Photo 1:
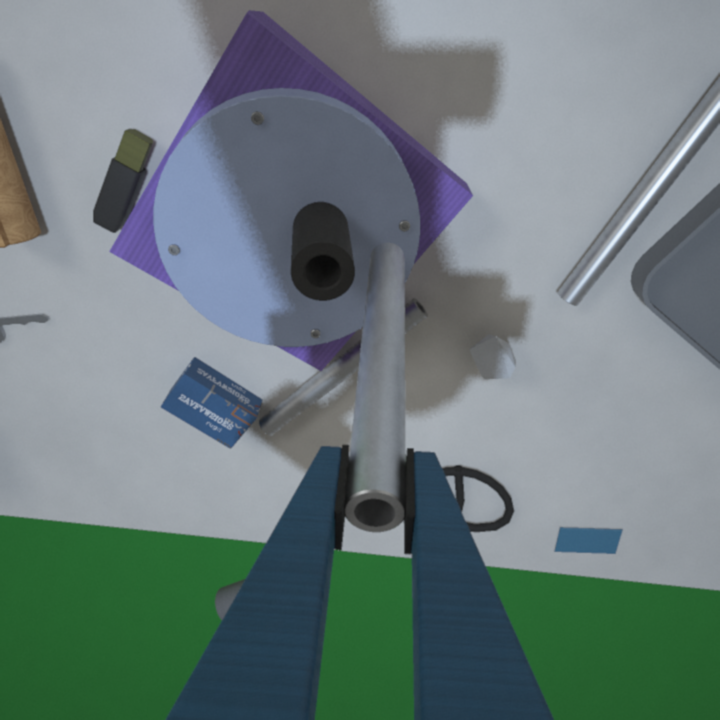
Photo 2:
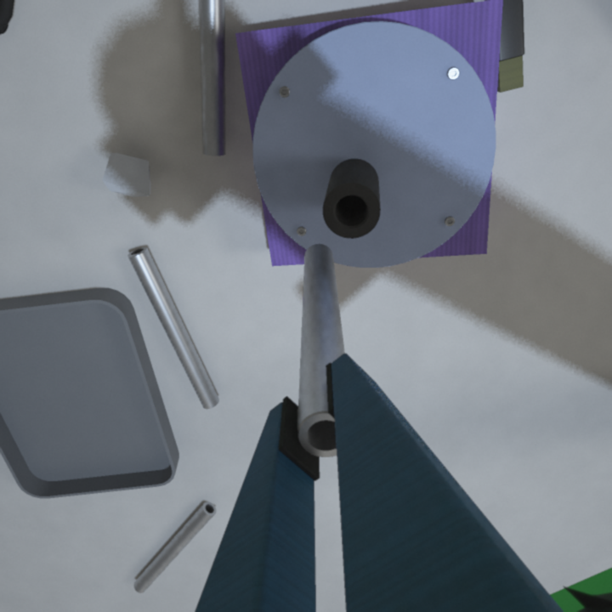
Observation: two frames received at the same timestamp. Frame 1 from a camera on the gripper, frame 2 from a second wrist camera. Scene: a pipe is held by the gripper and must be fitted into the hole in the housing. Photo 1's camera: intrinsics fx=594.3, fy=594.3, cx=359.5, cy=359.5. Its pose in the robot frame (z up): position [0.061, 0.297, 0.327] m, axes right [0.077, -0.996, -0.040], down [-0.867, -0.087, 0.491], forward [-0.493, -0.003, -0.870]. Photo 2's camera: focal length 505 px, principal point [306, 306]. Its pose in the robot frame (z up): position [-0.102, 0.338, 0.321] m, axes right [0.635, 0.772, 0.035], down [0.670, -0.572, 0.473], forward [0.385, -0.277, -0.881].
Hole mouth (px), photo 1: [323, 272]
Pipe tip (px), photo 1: [387, 258]
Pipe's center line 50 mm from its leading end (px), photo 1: [384, 321]
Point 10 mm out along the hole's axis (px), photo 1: [323, 283]
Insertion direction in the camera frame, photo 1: [-0.07, -0.56, 0.82]
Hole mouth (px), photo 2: [351, 211]
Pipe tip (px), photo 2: [318, 257]
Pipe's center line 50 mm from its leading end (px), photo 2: [320, 298]
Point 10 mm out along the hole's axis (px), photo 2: [350, 218]
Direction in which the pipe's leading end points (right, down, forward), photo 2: [0.01, -0.41, 0.91]
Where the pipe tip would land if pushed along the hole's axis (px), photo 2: [319, 255]
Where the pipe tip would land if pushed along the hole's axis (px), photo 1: [386, 256]

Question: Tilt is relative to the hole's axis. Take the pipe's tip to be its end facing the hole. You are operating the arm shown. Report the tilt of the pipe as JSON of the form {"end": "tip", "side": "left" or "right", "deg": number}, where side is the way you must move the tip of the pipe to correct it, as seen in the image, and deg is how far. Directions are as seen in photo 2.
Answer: {"end": "tip", "side": "right", "deg": 5.0}

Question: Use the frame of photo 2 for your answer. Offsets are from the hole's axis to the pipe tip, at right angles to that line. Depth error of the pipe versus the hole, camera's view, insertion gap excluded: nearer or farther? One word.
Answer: farther

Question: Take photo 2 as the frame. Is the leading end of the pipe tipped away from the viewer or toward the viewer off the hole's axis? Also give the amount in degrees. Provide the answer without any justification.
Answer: Away, 5.8 deg

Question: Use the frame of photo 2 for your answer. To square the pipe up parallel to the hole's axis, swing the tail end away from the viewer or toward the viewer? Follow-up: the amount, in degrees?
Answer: Away, 5.8 deg

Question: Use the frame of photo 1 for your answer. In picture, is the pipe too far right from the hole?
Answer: Yes
